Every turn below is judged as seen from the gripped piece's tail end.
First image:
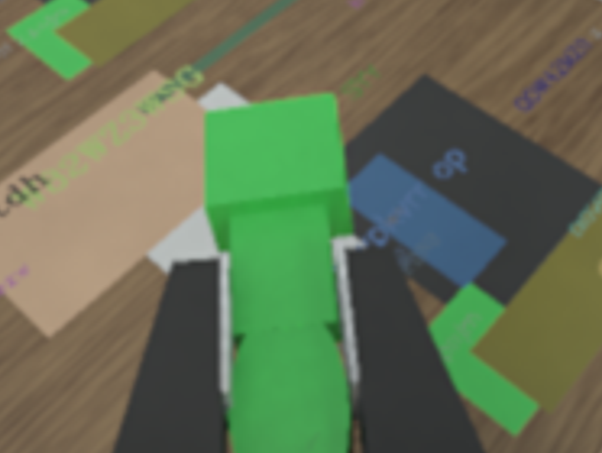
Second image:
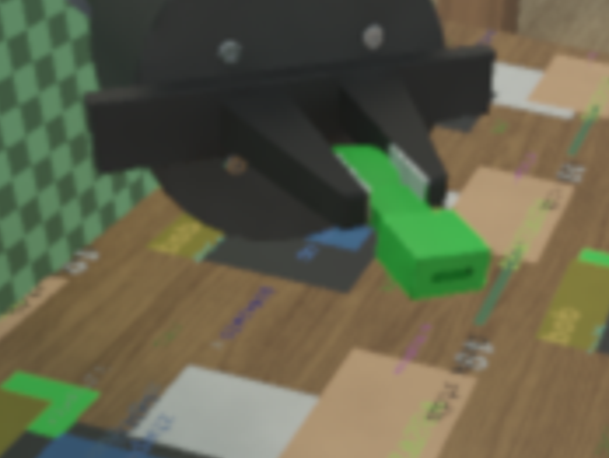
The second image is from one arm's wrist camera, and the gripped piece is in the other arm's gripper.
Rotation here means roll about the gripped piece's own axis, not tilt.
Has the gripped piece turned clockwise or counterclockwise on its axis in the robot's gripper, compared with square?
Counterclockwise
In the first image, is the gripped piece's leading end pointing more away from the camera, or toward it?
Away
